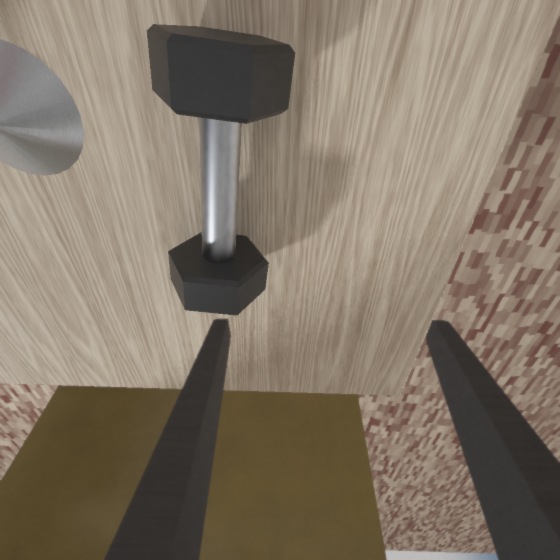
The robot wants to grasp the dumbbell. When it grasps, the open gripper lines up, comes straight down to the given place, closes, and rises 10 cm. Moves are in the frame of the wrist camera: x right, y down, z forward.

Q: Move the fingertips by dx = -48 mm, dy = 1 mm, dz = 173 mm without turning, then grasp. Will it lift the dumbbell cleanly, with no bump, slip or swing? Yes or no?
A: No
